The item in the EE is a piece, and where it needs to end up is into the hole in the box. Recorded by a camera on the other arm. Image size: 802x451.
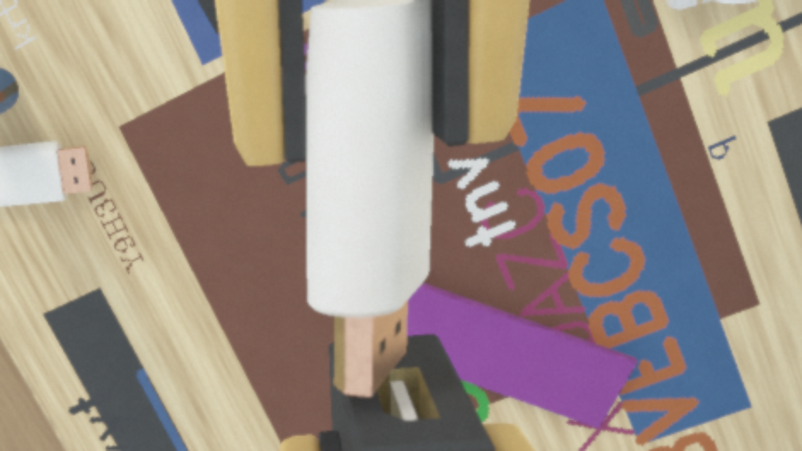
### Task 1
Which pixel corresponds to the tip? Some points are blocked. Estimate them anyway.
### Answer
(368, 373)
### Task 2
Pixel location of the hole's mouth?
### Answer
(403, 393)
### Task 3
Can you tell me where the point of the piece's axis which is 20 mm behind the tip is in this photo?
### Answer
(371, 184)
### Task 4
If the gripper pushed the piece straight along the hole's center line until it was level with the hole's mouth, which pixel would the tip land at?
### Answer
(369, 394)
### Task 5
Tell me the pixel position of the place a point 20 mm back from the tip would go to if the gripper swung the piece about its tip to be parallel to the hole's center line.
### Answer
(363, 185)
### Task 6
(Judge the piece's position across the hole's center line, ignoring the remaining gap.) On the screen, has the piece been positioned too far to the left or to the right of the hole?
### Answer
It has been positioned too far to the left.
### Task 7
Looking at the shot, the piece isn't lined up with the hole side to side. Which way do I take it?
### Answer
Right
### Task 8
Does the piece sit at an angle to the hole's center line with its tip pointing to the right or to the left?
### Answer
left
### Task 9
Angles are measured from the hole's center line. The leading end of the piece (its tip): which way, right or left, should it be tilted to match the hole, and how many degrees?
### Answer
Right, 2°
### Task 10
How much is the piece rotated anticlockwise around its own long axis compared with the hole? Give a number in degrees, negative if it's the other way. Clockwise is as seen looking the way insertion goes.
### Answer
-22
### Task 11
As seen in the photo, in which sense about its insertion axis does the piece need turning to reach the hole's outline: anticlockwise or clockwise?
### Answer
anticlockwise
